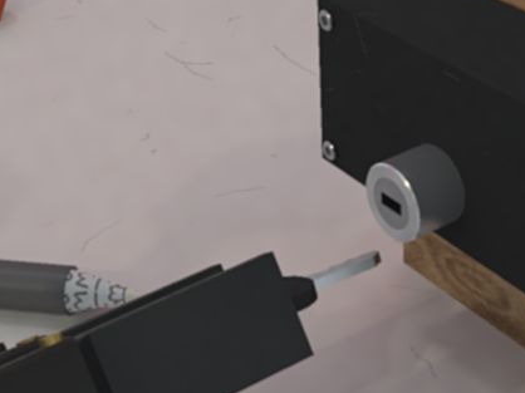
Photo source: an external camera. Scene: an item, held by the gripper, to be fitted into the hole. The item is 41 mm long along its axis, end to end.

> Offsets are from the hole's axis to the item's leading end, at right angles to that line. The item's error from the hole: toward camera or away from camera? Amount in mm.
Away from camera, 7.3 mm.

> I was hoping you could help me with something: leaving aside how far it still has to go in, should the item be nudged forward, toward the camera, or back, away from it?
forward
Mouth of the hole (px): [391, 203]

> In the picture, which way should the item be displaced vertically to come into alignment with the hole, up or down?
Up

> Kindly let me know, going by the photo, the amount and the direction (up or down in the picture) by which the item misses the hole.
Down, 9.5 mm

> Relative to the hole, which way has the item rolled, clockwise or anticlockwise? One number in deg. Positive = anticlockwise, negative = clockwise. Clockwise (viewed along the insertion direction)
24.6

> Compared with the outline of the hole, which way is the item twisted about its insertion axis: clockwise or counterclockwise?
It's twisted counterclockwise.
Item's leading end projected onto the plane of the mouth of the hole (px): [393, 249]
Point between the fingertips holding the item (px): [260, 308]
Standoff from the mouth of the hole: 4.4 mm

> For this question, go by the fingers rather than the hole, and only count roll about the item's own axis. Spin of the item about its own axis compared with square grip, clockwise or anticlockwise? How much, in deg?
Clockwise, 10.6°
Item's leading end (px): [377, 256]
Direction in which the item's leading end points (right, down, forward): [0.86, -0.34, 0.37]

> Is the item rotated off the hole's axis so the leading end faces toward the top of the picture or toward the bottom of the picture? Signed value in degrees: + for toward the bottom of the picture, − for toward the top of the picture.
2.5

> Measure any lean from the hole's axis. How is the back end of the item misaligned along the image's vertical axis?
Tilted up

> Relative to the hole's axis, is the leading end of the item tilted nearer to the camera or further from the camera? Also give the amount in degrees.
Nearer, 2.8°
